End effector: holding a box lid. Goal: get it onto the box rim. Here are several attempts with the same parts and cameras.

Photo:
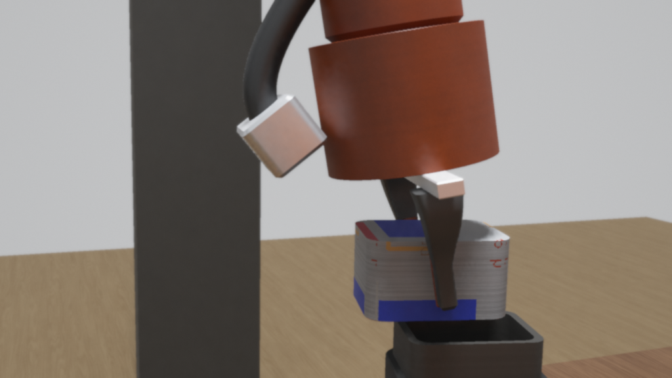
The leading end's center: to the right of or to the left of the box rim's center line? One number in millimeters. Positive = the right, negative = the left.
-17.0
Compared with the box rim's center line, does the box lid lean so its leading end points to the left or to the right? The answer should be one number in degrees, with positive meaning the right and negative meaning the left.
0
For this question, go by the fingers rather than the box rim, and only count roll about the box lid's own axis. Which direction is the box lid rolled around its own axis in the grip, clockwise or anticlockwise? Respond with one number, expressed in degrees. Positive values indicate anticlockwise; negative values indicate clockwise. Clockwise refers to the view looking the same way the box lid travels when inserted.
0
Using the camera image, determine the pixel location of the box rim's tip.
(465, 326)
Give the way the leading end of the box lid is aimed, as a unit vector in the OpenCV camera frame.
[-0.02, 0.99, 0.15]

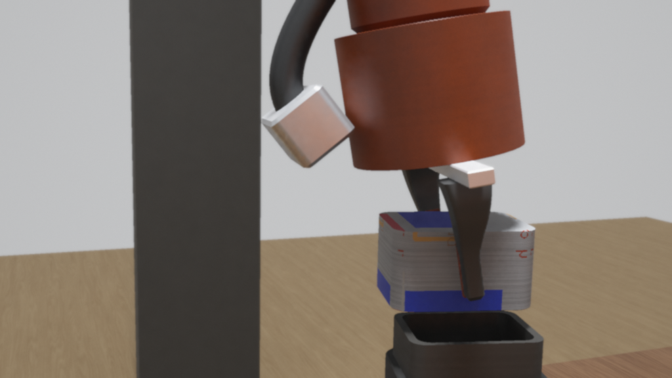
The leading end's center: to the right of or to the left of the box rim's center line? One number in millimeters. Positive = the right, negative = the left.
-7.0
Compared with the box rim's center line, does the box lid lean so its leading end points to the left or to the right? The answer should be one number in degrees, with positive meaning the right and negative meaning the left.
0
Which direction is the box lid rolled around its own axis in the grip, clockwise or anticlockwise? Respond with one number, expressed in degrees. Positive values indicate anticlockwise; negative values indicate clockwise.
0
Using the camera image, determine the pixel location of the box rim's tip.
(465, 326)
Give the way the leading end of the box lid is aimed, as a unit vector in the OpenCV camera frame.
[-0.02, 0.99, 0.15]

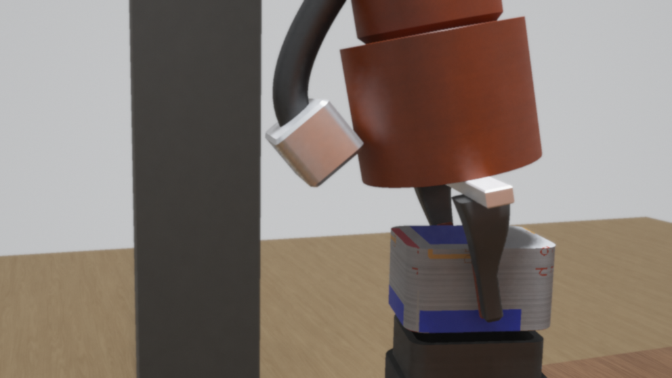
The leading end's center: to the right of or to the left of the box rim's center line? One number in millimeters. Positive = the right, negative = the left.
-0.2
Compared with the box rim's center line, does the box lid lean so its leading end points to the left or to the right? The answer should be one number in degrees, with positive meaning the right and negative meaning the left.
0
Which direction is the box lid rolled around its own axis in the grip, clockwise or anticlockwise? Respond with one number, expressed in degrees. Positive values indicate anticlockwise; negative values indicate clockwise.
0
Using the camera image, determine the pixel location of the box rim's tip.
(465, 326)
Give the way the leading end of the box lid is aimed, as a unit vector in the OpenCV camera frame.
[-0.02, 0.99, 0.14]

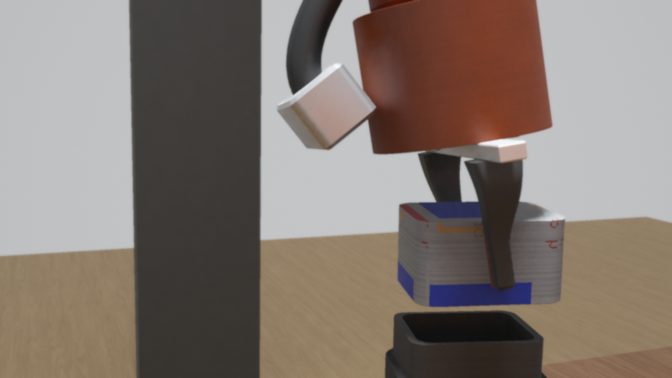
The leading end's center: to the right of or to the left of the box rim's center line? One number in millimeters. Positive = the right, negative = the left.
3.2
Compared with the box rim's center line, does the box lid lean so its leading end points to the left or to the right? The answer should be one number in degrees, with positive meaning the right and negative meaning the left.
1
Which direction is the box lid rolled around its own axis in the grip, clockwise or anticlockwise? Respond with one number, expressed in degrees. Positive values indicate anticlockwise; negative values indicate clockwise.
0
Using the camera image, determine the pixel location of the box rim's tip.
(465, 326)
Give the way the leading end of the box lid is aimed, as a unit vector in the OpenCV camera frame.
[-0.01, 0.99, 0.15]

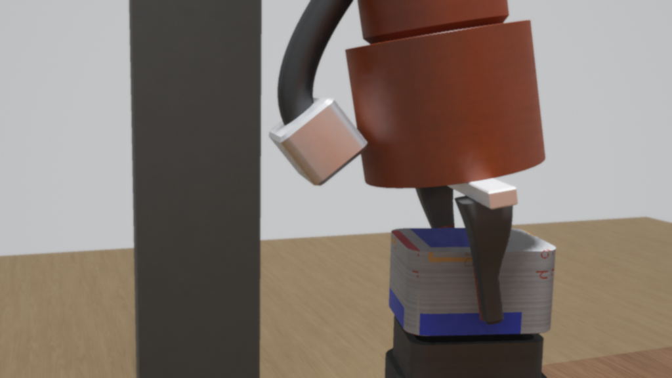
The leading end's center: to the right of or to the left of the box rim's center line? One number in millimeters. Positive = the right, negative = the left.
0.0
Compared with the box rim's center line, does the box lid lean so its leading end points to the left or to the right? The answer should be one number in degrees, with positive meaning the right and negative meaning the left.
0
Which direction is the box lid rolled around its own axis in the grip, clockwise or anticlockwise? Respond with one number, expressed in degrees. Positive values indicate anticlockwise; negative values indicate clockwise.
0
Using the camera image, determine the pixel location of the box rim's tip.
(465, 326)
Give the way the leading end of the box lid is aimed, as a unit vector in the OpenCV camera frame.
[-0.02, 0.99, 0.15]

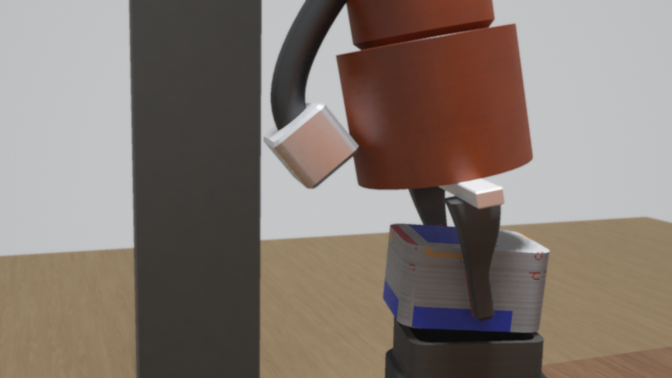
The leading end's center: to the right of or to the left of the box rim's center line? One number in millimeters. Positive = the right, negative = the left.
-3.5
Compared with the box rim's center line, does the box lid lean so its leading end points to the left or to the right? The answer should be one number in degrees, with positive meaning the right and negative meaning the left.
-4
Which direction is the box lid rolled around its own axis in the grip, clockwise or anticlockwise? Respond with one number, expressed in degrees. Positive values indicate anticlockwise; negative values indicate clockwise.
0
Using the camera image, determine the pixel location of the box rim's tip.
(465, 326)
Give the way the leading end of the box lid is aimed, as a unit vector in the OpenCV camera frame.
[-0.08, 0.99, 0.14]

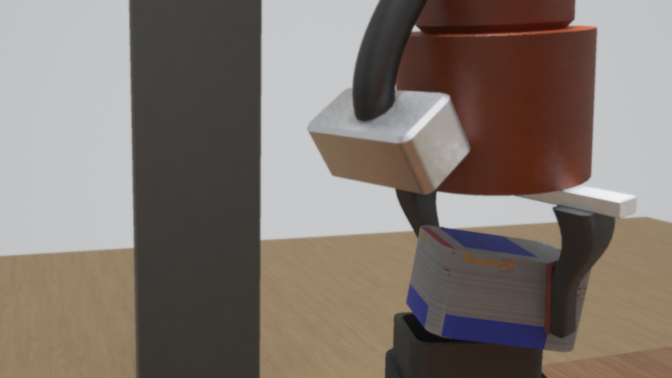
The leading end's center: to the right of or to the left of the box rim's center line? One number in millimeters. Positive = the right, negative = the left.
8.1
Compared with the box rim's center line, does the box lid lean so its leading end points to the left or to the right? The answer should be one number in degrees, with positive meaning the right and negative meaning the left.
-8
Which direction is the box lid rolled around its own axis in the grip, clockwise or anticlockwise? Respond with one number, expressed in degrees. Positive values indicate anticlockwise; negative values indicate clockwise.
-30
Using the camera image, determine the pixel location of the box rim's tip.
(465, 326)
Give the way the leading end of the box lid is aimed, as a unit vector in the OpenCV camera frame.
[-0.17, 0.98, 0.13]

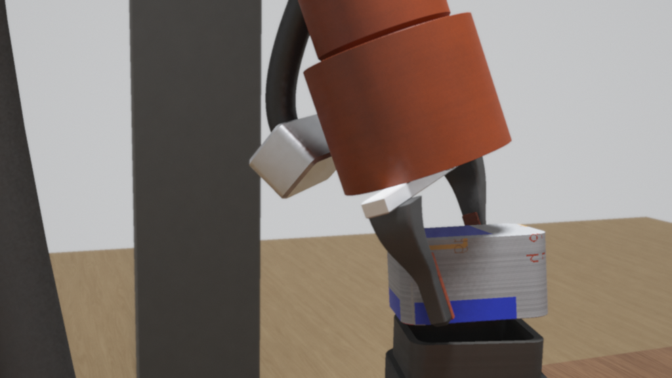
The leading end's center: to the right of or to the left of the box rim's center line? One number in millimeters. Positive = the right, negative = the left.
-0.7
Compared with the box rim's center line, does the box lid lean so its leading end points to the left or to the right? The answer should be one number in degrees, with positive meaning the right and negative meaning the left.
5
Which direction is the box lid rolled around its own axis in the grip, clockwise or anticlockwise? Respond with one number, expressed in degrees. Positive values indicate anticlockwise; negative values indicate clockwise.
32
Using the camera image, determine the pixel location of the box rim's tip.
(465, 326)
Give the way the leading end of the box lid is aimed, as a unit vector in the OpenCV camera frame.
[0.05, 1.00, 0.05]
